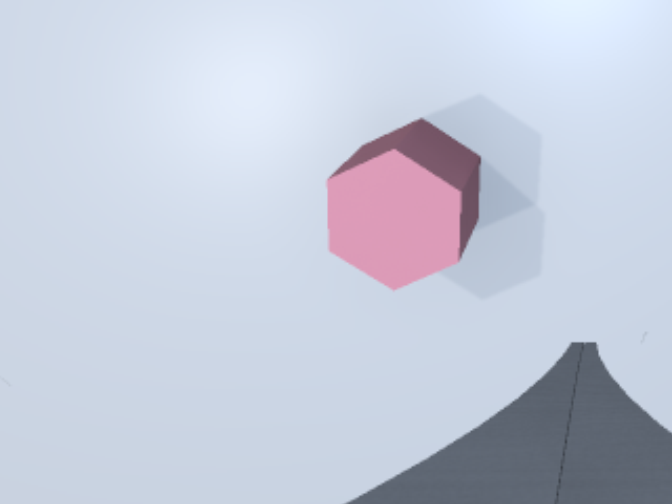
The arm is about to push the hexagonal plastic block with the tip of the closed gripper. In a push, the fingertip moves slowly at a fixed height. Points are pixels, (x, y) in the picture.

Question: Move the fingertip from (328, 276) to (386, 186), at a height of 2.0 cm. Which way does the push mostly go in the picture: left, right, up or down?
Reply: up

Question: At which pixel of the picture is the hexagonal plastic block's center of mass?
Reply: (408, 201)

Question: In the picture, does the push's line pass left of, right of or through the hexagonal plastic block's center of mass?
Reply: Left of it

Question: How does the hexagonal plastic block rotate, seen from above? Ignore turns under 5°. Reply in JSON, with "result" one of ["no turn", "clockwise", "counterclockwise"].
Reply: {"result": "clockwise"}
